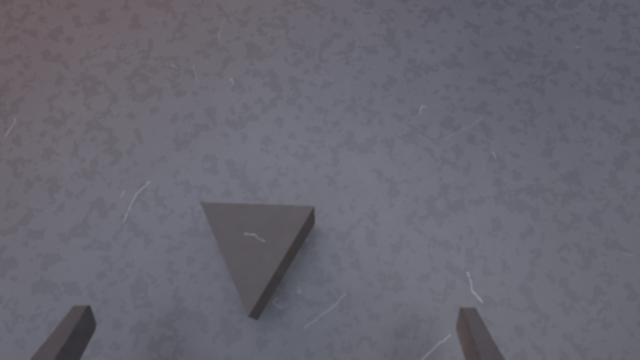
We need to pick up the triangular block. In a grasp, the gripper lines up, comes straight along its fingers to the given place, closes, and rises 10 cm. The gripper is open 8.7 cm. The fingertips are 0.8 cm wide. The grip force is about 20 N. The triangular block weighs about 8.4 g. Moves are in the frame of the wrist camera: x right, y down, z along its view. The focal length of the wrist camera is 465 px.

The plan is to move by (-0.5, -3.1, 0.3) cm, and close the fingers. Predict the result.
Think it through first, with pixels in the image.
Open fingertips: (79, 183) and (435, 186)
Their height above the table: 3.6 cm
Way in: clear.
Between the pads: nothing. They close 1.7 cm to the side of it.
Answer: The fingers miss it, and close on air.

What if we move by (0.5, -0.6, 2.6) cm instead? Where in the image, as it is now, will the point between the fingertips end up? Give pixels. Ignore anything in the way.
(301, 271)

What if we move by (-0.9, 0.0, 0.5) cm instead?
(243, 310)

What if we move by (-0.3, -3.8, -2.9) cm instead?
(244, 147)

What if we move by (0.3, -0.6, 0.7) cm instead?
(291, 284)

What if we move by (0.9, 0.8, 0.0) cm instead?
(312, 351)
